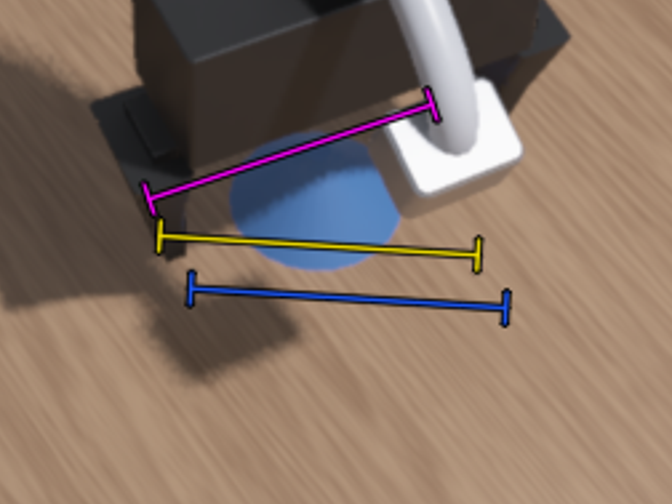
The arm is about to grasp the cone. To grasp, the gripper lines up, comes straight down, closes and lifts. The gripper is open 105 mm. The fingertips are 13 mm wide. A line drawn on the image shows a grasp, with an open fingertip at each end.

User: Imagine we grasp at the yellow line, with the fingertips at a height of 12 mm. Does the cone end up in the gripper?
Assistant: No
